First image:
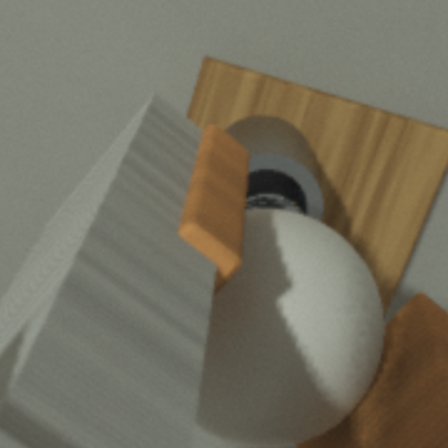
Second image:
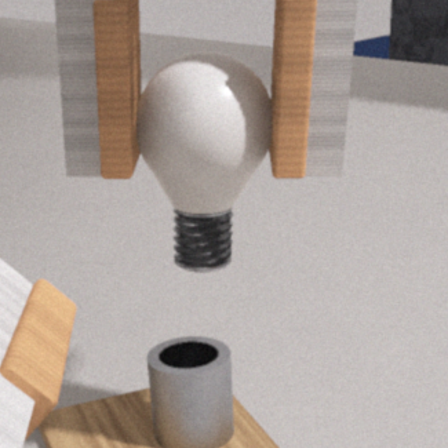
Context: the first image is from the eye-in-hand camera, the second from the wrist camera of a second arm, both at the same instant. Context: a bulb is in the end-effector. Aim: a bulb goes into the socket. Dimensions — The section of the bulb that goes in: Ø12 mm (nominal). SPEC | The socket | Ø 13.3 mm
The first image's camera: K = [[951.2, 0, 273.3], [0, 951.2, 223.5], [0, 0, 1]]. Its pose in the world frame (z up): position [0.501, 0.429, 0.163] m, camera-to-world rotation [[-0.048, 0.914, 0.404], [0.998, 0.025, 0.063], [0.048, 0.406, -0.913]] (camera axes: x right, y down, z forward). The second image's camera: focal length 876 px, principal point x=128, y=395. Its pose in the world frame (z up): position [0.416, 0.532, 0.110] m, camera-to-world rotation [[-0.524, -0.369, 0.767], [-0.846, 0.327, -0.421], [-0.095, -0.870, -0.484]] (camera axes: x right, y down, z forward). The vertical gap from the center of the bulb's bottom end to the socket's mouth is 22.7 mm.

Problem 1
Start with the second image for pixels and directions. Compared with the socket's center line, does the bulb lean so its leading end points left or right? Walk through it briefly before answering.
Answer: Leading end at x=202, y=262
30 mm back along its center line: x=204, y=109
If it were straight, that would be at x=193, y=109
The difference has a component of 10.4 px right
At about 5.43 px/mm, that's 10.4 / 5.43 = 1.9 mm
Its back end leans asin(1.9 / 30) = 4° that way, so its leading end points left
=> left
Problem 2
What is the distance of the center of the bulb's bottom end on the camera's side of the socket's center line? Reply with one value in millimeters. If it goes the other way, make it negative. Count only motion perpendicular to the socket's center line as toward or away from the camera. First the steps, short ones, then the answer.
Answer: The second image: leading end at x=202, y=262, socket at x=188, y=354
The first image: leading end at x=266, y=233, socket at x=265, y=208
Let g be the gap along the axis, d the offset away from the second image's camera, and s the offset to the right in the second image
s ≈ 4.2 mm
In the second image it looks 18.4 mm out along the axis: 0.89 g + 0.45 d - 0.01 s = 18.4
In the first image it looks -0.2 mm across the axis (right is positive): -0.67 d - 0.74 s = -0.2
Solving: g = 22.9 mm, d = -4.3 mm
=> 4.3
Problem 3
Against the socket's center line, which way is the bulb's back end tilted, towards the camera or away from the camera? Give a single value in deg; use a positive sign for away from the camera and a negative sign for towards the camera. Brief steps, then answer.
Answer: If it were straight, the bulb would be seen about 69° from end-on
It's seen about 69° from end-on
Its back end leans 69 - 69 = 0°
=> 0
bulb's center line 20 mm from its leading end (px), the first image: x=265, y=298
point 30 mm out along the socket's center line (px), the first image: x=275, y=297
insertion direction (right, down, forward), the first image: [-0.05, -0.41, 0.91]
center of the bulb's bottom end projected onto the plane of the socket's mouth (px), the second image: x=208, y=362
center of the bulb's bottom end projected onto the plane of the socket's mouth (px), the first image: x=260, y=173
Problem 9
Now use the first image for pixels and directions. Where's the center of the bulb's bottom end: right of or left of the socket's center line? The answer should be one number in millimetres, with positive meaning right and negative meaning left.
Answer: -0.2
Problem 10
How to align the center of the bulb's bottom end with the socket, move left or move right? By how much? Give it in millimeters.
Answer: right, 0.2 mm
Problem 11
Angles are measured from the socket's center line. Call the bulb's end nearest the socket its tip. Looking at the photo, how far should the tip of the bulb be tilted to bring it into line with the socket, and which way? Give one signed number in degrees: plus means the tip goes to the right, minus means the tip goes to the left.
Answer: -2°
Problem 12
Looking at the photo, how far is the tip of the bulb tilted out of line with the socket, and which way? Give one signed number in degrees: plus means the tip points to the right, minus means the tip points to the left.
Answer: 2°
